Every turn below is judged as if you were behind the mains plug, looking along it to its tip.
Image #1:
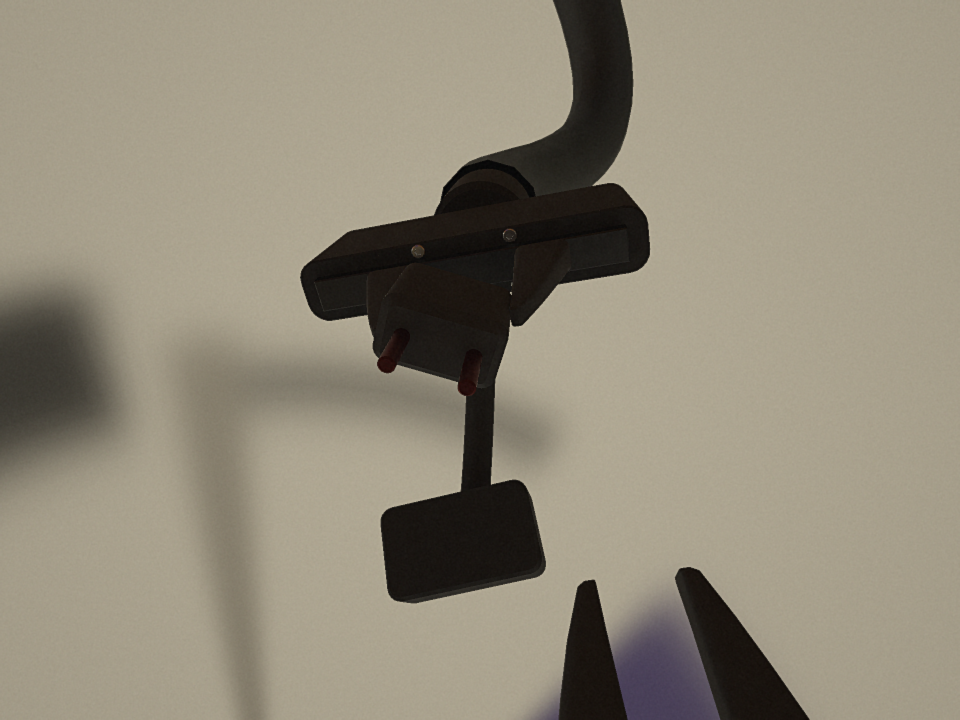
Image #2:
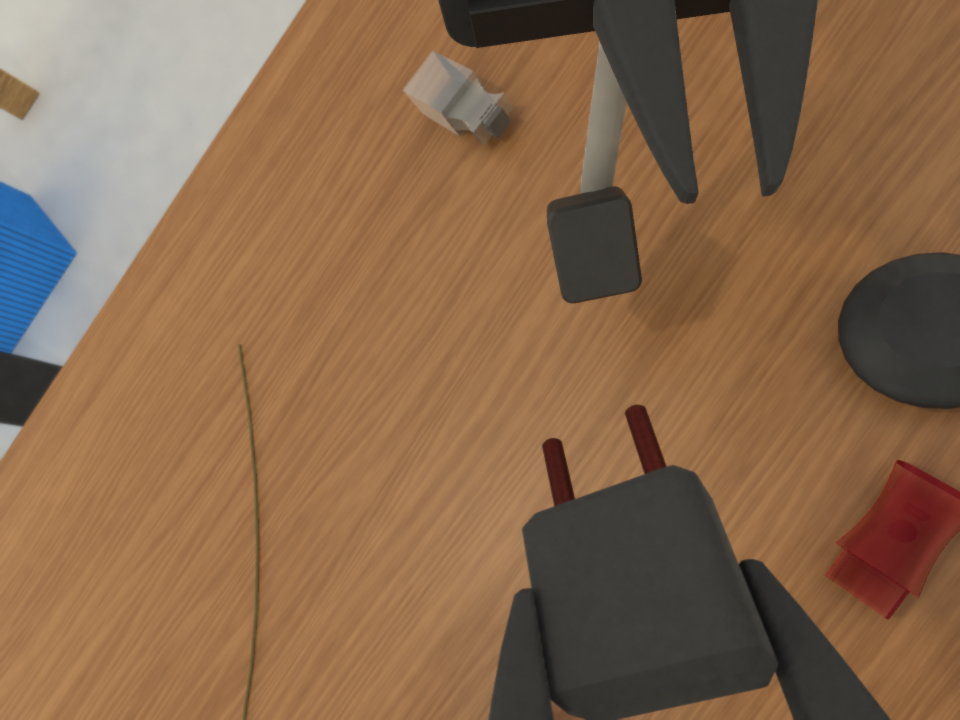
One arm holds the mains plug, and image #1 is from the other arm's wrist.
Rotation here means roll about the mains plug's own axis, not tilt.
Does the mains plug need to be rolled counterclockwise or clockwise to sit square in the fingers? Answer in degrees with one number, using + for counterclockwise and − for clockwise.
-26.6
